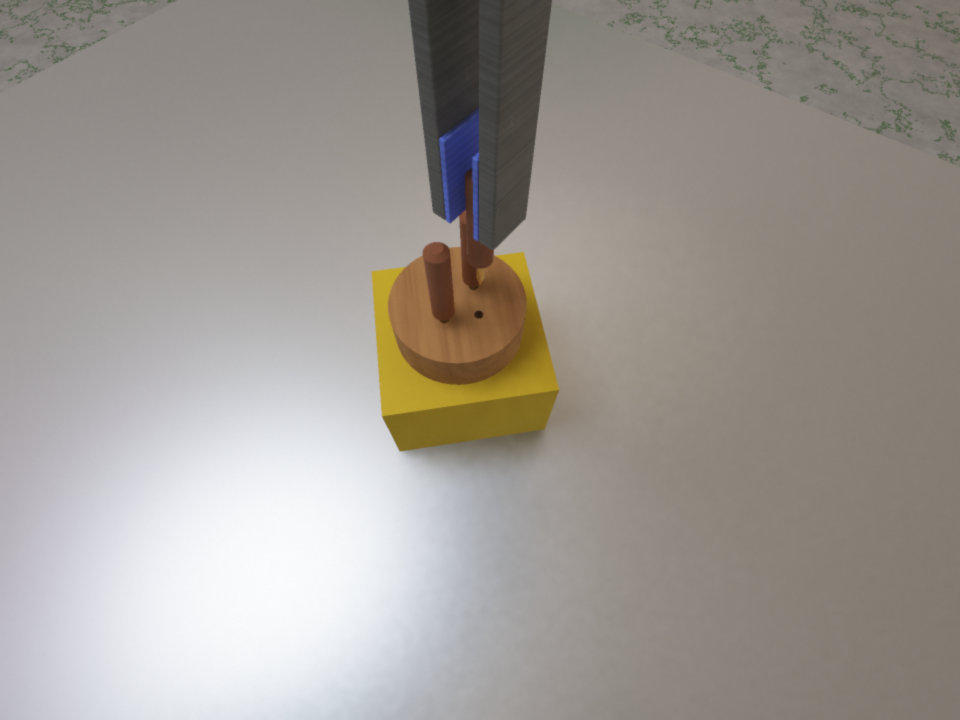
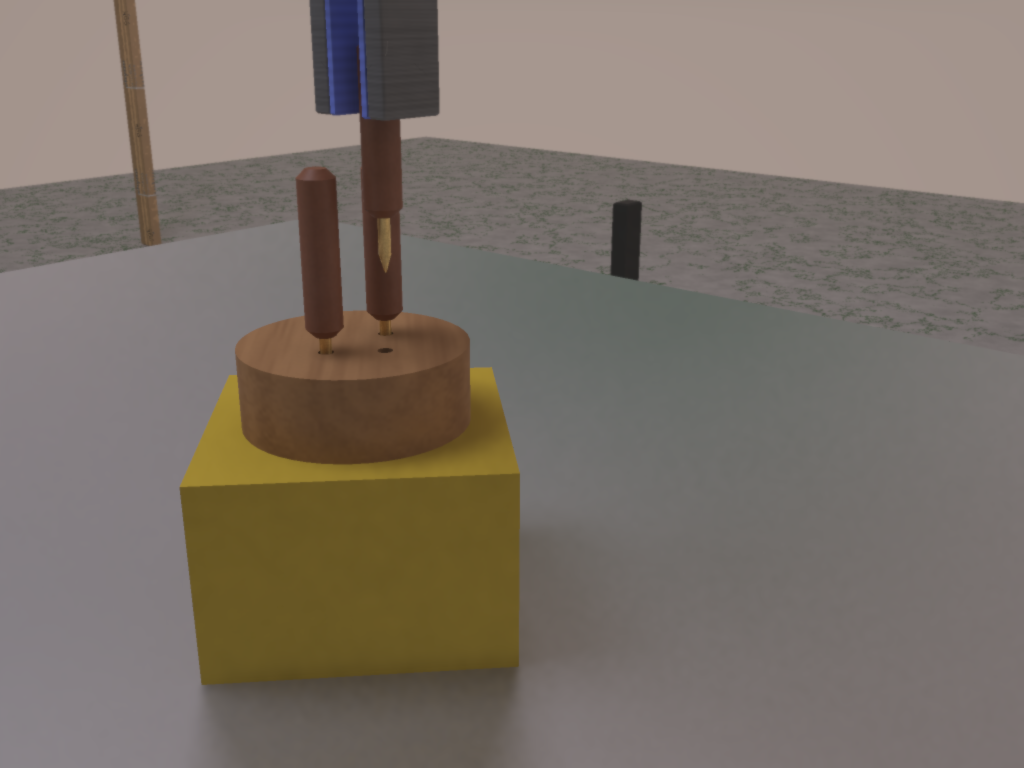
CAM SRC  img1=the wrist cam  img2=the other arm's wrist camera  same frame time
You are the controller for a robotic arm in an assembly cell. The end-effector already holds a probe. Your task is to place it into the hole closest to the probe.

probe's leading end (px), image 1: (480, 284)
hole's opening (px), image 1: (478, 314)
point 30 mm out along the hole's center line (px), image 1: (478, 265)
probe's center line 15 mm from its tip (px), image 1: (480, 257)
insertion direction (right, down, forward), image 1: [0.00, 0.46, 0.89]
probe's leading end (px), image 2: (385, 272)
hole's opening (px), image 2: (385, 350)
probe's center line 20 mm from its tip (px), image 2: (382, 182)
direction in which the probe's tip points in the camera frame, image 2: [0.00, 0.94, 0.34]
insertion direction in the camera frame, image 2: [0.00, 0.94, 0.34]
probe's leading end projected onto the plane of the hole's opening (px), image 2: (388, 348)
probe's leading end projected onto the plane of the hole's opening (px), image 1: (480, 311)
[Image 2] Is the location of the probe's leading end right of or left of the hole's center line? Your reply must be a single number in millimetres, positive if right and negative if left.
0.8
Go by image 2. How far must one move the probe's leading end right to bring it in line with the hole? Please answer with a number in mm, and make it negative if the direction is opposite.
-0.8
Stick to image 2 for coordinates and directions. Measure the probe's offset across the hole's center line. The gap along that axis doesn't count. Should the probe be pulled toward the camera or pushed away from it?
pulled
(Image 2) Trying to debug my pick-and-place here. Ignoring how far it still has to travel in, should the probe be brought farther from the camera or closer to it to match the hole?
Closer
